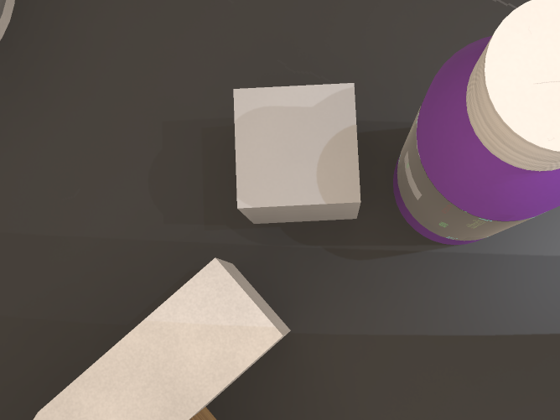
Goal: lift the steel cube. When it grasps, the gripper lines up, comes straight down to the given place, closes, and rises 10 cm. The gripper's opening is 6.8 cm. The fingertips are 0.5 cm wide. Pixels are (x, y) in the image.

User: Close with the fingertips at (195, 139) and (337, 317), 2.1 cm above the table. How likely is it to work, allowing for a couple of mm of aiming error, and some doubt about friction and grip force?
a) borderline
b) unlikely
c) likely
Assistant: b
